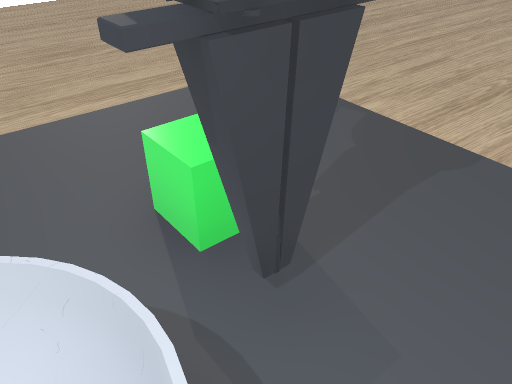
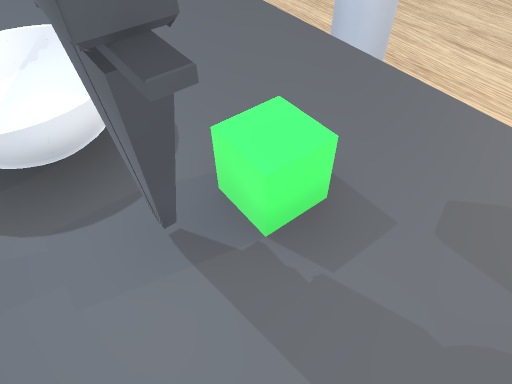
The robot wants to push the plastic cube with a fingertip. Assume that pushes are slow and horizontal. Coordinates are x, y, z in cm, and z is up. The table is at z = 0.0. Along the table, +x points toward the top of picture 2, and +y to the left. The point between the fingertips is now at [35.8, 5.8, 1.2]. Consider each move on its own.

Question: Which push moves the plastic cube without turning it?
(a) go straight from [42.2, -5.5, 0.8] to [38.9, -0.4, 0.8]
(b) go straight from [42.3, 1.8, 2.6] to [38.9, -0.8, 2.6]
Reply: (a)

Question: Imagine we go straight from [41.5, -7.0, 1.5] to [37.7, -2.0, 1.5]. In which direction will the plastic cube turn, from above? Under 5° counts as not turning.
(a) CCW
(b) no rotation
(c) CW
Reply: c

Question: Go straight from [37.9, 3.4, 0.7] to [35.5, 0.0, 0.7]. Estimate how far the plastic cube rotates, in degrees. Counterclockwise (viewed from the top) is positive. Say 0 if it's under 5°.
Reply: 10

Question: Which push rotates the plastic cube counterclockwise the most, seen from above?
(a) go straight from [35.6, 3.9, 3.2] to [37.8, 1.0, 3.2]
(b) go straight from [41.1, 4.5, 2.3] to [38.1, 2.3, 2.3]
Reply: (b)

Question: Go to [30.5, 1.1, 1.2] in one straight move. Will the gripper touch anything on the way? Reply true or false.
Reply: false

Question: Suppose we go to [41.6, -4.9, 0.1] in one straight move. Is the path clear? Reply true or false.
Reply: false

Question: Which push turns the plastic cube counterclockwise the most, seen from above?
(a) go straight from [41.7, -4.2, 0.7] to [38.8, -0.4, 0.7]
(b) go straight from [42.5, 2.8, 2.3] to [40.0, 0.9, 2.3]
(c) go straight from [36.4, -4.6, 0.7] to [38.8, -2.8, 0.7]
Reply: (c)
